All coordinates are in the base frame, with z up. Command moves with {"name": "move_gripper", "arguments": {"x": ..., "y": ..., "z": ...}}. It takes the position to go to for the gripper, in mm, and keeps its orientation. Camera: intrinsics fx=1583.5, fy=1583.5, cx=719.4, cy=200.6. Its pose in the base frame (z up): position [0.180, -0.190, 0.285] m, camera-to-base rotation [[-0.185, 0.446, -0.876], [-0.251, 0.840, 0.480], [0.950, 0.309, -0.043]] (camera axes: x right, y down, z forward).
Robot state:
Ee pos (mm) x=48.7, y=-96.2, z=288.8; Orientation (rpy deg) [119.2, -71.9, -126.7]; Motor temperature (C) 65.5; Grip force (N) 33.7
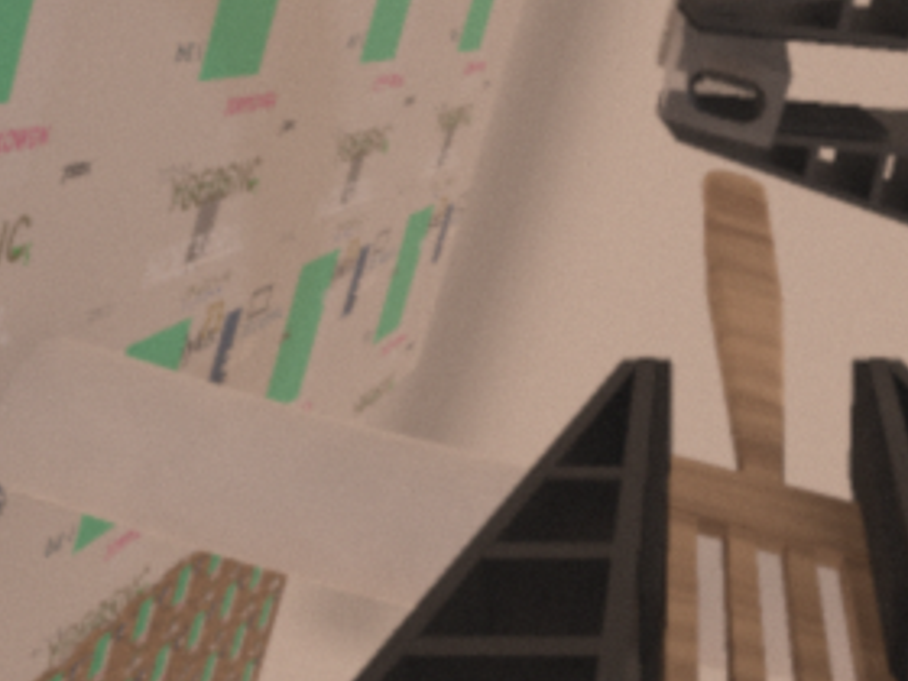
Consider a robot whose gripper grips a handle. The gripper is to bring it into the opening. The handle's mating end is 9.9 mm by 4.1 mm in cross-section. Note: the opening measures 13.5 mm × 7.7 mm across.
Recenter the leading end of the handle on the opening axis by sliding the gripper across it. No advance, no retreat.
{"name": "move_gripper", "arguments": {"x": 48.1, "y": -102.5, "z": 286.0}}
